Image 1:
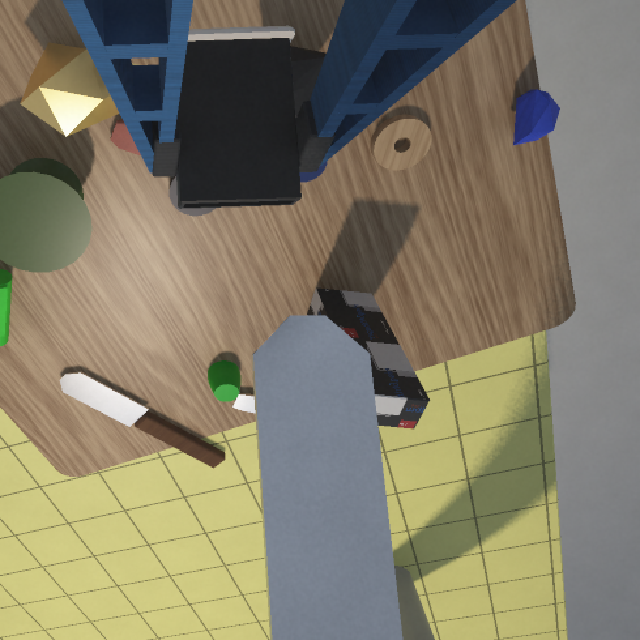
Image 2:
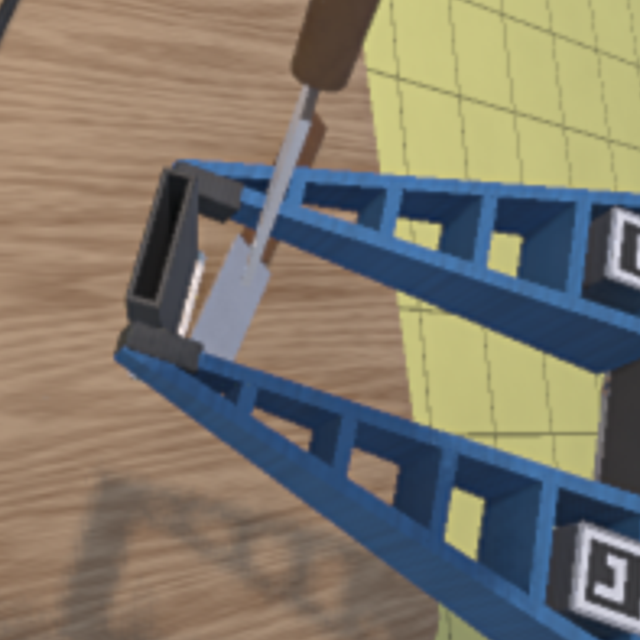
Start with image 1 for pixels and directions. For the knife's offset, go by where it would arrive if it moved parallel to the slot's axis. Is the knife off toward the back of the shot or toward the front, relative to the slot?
Toward the front
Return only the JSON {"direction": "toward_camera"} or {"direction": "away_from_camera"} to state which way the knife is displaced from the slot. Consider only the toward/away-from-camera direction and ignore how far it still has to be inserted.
{"direction": "toward_camera"}
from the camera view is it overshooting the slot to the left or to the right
to the right
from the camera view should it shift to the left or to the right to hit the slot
to the left
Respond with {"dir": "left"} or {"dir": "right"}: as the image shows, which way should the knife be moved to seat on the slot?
{"dir": "left"}
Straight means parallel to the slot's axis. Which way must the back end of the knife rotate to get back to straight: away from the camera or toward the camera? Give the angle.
Away from the camera, 6°
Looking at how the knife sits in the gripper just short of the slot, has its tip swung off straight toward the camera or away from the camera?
Its tip has swung 6° away from the camera.
